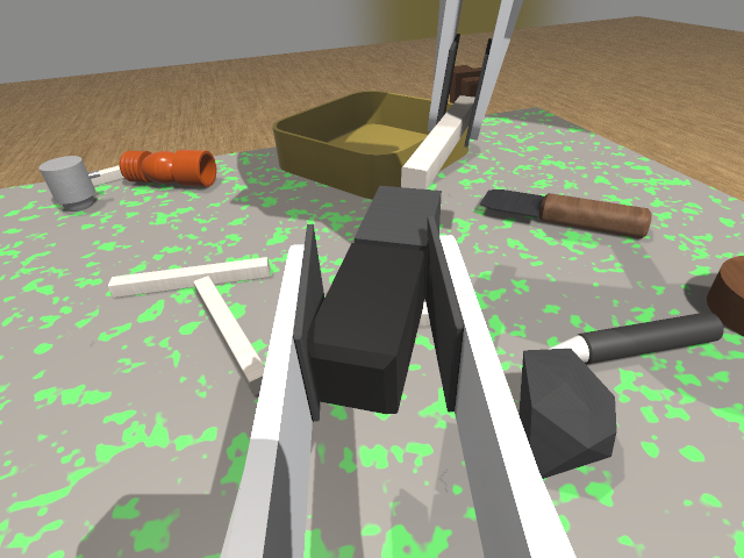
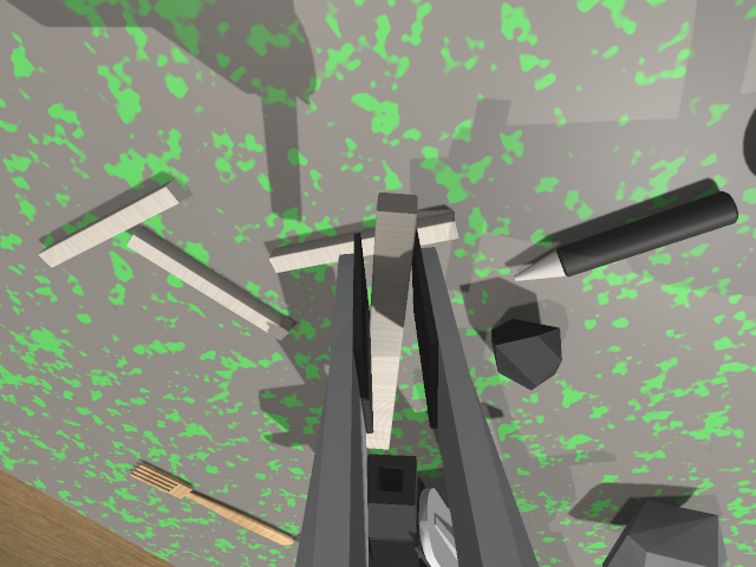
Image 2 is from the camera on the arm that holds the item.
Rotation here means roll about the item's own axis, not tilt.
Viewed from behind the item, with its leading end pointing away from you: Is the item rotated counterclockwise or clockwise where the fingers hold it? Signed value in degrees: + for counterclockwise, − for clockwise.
-5

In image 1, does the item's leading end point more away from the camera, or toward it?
Toward

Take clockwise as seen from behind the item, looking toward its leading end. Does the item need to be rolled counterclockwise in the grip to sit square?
Yes
